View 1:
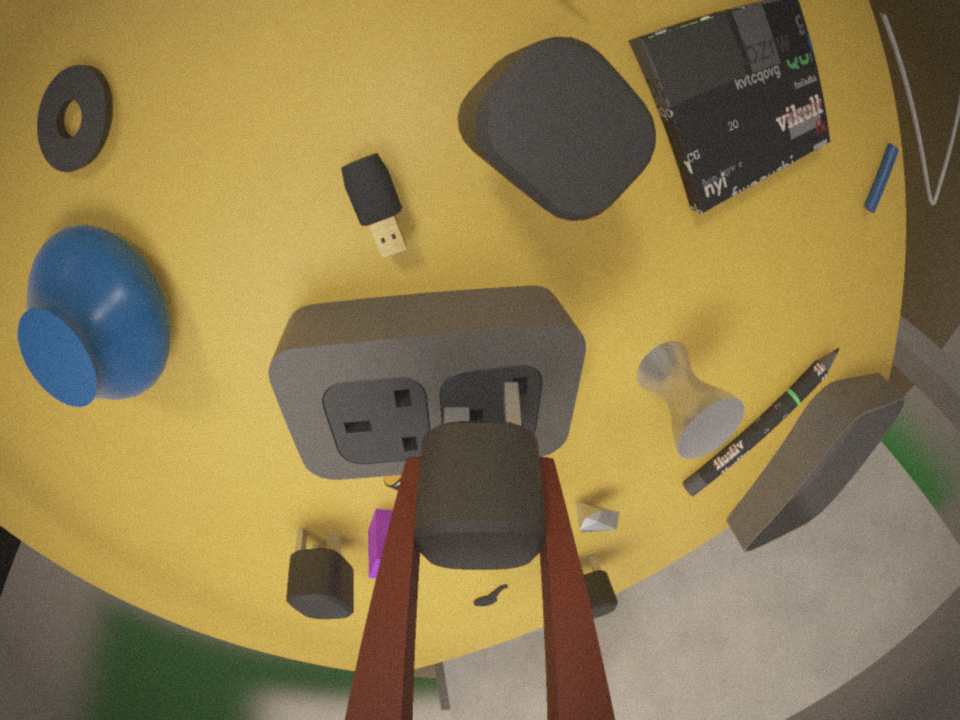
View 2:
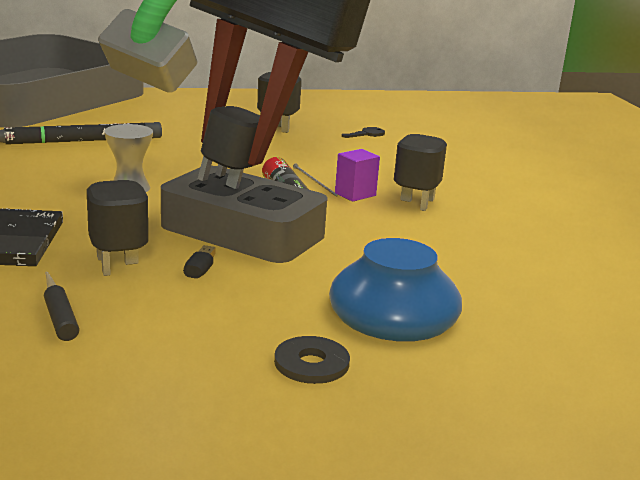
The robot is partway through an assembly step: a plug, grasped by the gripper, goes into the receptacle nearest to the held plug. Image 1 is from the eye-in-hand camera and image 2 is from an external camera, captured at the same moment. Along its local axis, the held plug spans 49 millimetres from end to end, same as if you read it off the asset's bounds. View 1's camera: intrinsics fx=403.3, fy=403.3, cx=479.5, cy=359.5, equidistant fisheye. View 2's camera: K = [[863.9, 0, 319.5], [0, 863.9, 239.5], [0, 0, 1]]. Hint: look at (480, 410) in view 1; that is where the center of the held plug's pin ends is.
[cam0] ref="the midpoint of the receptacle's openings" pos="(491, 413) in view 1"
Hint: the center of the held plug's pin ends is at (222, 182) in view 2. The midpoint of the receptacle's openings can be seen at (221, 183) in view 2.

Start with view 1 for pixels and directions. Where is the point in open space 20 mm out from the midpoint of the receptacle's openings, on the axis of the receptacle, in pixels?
(503, 456)
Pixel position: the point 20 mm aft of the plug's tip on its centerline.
(480, 462)
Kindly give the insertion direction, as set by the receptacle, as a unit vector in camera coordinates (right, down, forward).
[-0.17, -0.58, 0.80]
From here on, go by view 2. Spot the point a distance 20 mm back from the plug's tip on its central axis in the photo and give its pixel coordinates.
(230, 155)
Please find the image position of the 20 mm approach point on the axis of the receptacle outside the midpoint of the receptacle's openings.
(222, 156)
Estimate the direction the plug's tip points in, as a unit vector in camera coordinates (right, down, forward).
[-0.28, 0.89, 0.34]
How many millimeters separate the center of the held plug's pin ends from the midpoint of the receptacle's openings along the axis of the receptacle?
3.5 mm
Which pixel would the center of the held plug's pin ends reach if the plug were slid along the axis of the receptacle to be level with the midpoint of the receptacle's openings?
(222, 187)
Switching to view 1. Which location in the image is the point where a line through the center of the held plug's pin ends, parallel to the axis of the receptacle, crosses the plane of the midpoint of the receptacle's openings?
(478, 403)
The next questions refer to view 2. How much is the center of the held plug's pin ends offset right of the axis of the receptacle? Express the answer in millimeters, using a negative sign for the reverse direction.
0.7
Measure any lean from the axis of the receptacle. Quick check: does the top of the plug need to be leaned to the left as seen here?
Yes.
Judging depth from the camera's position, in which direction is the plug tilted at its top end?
Away from the camera's position
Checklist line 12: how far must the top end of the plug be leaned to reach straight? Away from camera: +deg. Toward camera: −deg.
-1.8°
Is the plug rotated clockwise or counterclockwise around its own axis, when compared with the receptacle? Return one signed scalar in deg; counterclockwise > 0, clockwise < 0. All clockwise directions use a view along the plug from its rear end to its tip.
1.2
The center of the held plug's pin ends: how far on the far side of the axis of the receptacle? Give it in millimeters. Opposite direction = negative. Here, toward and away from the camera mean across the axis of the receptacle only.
-7.3
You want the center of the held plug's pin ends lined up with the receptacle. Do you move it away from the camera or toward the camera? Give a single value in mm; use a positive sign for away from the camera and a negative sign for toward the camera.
7.3
